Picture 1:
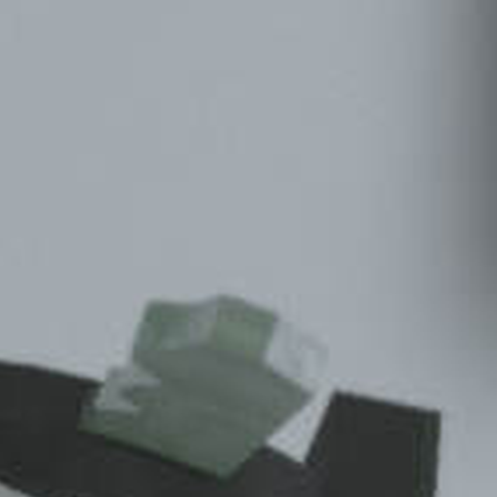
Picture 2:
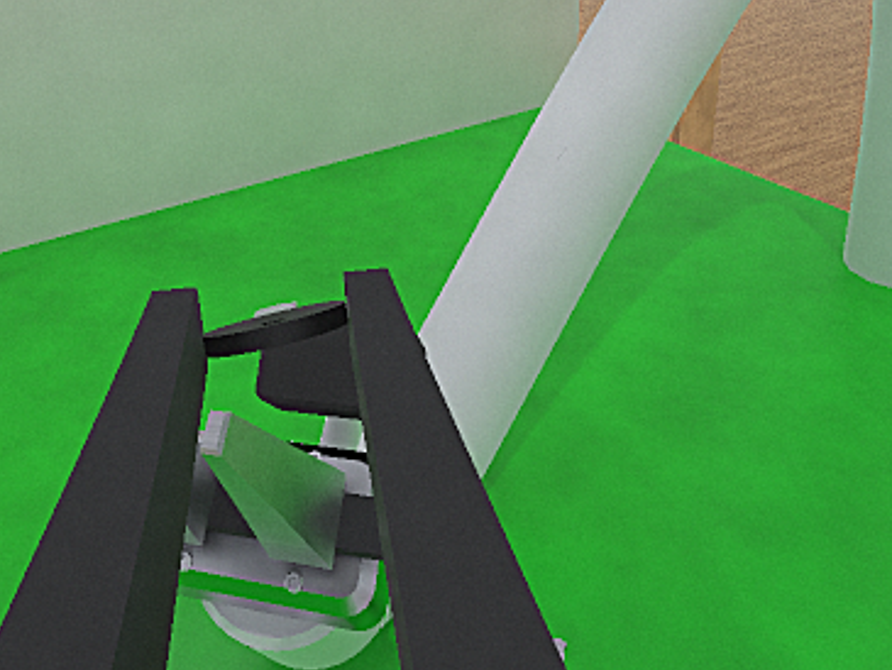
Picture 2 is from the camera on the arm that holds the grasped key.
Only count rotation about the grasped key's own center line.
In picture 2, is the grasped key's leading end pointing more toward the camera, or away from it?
Away

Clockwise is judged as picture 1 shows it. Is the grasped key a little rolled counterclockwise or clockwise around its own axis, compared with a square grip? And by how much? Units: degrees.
8 degrees clockwise

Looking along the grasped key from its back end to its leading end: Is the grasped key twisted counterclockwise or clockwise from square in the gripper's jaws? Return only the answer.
Counterclockwise

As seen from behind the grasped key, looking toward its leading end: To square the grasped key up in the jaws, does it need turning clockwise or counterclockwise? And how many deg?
8 degrees clockwise

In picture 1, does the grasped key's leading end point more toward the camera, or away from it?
Toward

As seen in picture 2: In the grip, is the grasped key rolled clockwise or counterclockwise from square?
Counterclockwise
